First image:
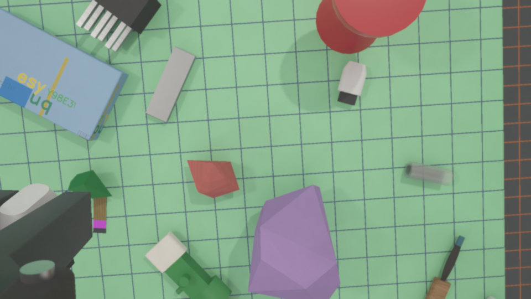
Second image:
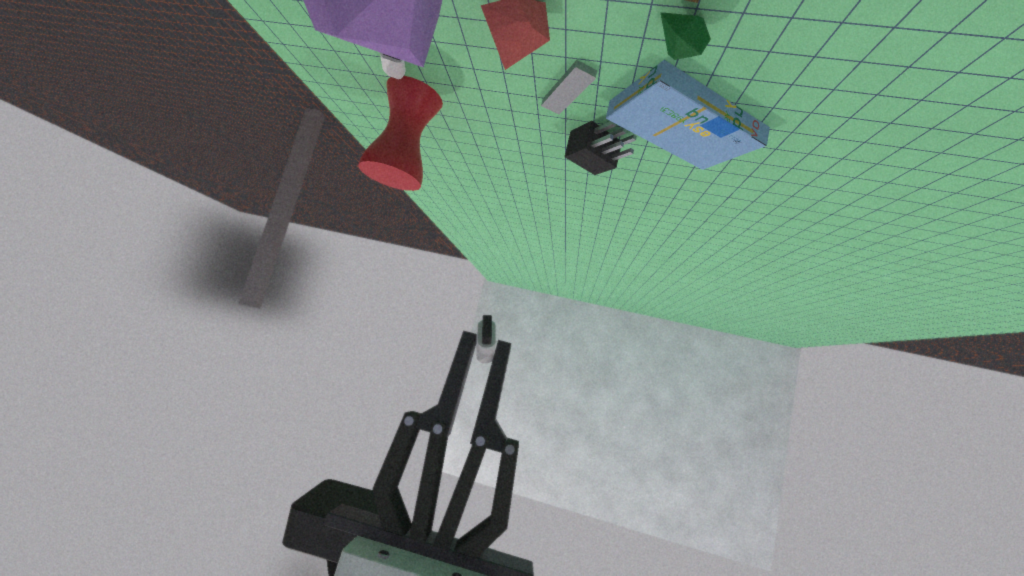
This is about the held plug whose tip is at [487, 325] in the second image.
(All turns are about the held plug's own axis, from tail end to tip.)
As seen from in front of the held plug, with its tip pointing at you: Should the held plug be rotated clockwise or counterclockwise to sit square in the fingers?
Clockwise
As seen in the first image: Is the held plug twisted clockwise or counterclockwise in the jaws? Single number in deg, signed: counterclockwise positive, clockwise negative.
-16
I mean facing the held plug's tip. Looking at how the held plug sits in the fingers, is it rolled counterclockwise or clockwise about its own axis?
Counterclockwise
